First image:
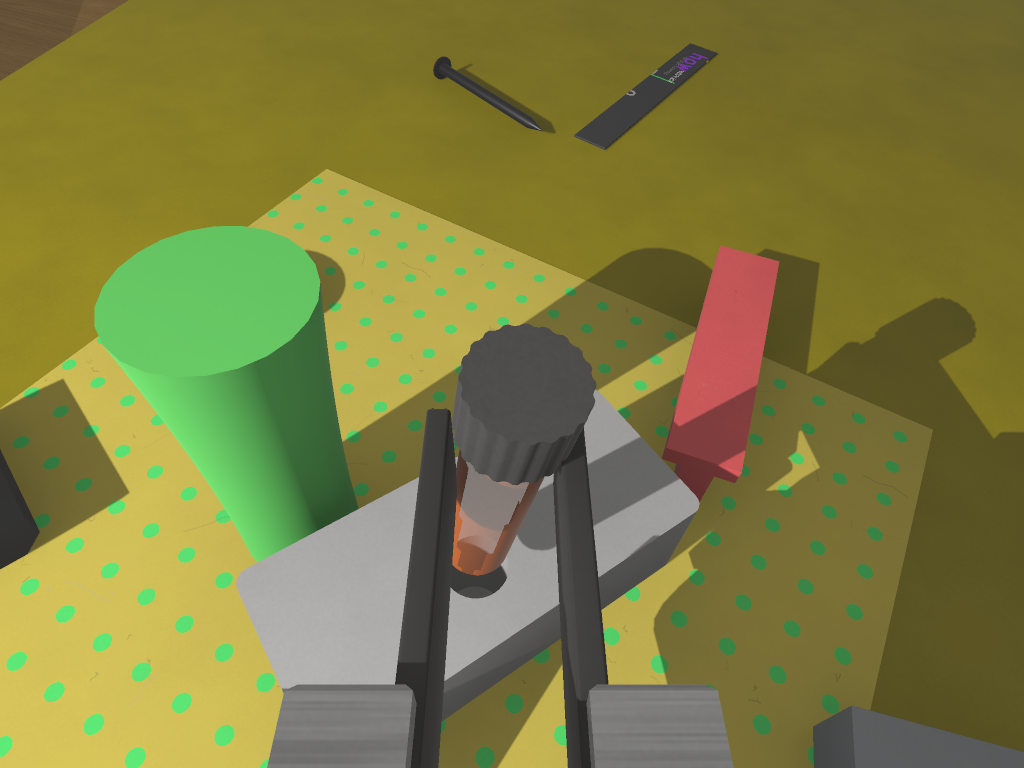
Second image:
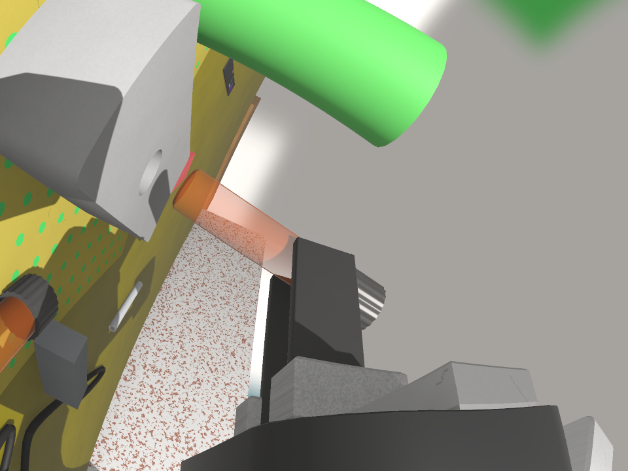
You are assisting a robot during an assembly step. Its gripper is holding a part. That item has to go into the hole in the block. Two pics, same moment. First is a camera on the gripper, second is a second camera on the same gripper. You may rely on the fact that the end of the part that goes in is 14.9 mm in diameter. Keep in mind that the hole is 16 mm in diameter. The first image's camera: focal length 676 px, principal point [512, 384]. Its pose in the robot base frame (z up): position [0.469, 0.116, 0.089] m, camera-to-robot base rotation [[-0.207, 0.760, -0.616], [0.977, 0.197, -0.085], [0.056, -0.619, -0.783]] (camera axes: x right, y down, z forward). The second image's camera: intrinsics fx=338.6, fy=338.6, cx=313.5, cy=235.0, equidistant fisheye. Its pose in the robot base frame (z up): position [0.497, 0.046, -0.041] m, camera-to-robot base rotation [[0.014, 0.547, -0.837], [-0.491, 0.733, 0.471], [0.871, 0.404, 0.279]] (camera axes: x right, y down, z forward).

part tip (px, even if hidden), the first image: [476, 543]
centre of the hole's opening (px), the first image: [476, 566]
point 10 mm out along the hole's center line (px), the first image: [476, 548]
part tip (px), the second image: [184, 187]
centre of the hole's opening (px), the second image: [150, 172]
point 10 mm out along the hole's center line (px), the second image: [177, 185]
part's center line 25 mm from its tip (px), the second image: [248, 231]
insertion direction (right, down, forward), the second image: [-0.87, -0.40, -0.28]
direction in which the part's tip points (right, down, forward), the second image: [-0.81, -0.55, -0.22]
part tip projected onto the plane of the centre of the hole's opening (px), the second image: [150, 171]
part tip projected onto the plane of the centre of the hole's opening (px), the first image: [475, 565]
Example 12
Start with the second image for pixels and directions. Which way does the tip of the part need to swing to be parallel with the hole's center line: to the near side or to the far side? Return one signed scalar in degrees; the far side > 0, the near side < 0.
-3
